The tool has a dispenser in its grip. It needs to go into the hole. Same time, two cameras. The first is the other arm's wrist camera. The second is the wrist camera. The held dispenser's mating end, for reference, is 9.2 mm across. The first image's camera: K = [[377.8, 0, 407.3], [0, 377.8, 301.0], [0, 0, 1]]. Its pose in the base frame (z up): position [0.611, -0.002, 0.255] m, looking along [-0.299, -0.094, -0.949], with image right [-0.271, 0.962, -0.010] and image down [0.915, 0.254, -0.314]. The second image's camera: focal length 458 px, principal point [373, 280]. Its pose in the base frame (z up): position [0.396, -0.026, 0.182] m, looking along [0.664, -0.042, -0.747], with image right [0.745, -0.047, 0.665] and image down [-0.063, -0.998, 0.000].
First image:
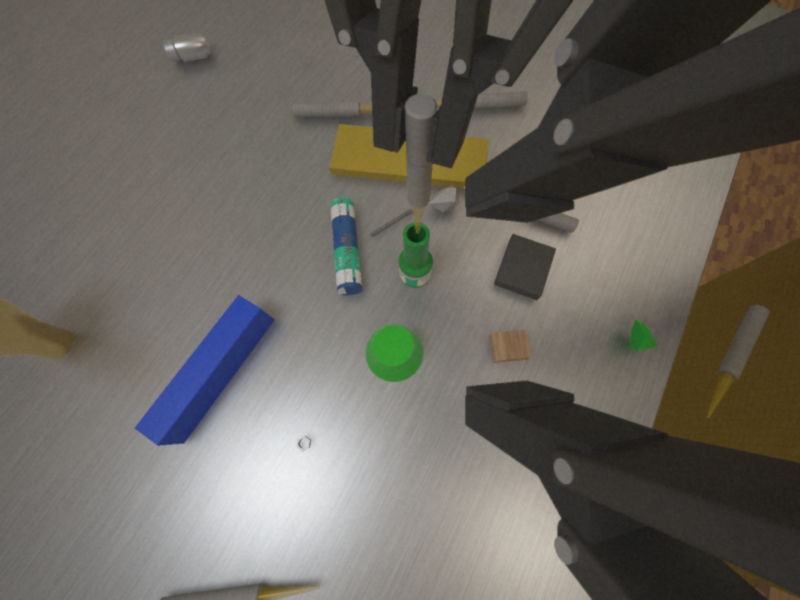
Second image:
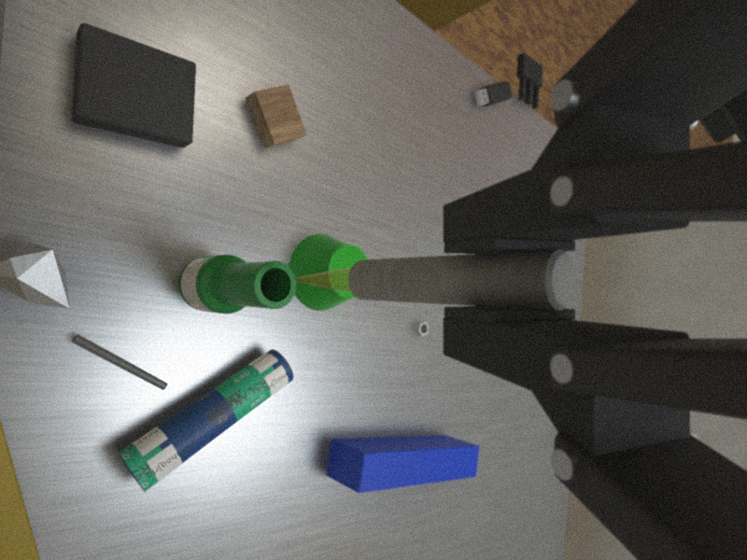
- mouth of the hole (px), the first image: [416, 234]
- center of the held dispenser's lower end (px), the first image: [417, 232]
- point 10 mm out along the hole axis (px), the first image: [416, 226]
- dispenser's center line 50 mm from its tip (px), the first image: [418, 187]
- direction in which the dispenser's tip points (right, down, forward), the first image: [0.01, 0.31, 0.95]
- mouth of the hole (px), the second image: [276, 284]
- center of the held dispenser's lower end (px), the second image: [297, 279]
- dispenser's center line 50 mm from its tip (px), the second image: [386, 279]
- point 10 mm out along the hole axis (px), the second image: [289, 285]
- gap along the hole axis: 9.8 mm
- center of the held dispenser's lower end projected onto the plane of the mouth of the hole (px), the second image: [284, 279]
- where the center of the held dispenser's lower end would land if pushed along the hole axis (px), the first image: [417, 239]
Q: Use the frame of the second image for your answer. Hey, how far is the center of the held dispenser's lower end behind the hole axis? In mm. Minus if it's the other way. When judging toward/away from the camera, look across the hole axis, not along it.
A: 3.6
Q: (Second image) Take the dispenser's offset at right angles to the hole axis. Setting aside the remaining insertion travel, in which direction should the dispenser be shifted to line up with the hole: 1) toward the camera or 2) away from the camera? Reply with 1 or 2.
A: 1
